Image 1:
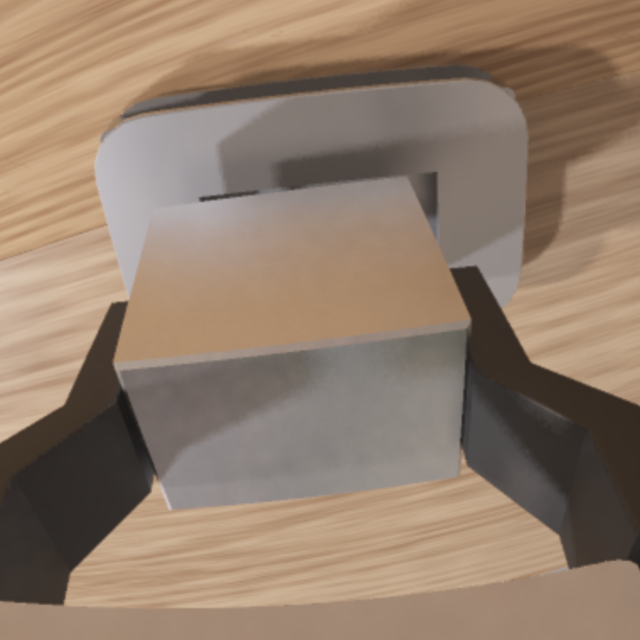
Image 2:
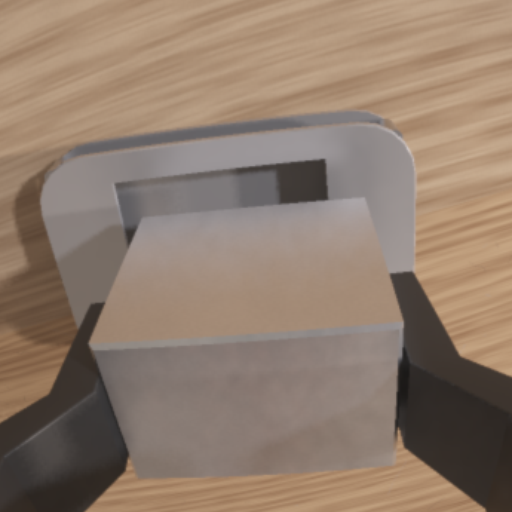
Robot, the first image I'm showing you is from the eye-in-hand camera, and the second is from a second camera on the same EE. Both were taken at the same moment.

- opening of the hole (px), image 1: [325, 253]
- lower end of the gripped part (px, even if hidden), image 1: [289, 262]
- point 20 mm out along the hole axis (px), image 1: [330, 300]
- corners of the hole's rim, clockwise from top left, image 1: [198, 197], [437, 171], [438, 305], [225, 326]
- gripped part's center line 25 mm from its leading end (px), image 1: [295, 329]
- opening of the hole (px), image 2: [226, 235]
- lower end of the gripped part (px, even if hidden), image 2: [260, 270]
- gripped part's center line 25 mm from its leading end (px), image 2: [257, 327]
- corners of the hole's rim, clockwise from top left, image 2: [111, 183], [325, 158], [333, 284], [141, 303]
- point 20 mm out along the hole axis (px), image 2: [224, 273]
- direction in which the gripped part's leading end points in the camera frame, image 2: [0.04, -0.50, 0.86]
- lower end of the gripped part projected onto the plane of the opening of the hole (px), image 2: [259, 249]
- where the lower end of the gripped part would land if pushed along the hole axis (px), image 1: [289, 238]

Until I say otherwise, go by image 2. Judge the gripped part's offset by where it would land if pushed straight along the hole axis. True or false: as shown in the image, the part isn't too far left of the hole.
True

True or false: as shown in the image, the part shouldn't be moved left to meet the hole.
False

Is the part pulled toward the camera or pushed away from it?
pushed

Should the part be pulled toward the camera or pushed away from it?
pulled
